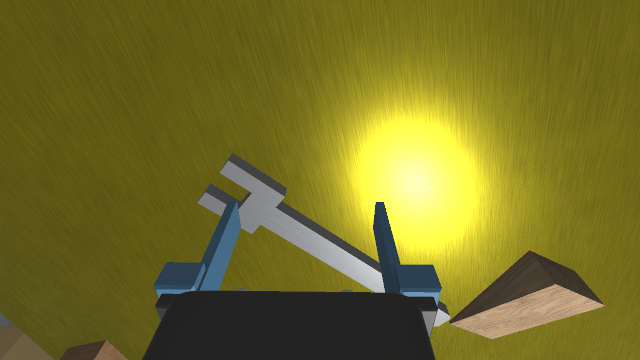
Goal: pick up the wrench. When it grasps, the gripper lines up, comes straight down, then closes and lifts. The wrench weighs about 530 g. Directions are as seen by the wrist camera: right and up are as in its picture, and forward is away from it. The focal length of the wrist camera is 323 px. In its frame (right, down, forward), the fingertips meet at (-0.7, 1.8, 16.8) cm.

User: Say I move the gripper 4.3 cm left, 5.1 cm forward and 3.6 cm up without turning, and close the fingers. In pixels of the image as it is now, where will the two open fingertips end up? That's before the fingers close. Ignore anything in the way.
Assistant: (194, 152) and (297, 152)

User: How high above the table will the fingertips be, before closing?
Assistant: 0.8 cm

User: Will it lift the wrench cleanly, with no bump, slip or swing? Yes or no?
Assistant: No

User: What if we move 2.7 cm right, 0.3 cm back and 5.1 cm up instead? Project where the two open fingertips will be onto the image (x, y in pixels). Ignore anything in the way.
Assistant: (290, 115) and (428, 115)

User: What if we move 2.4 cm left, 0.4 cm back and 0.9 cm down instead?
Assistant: (189, 232) and (327, 233)
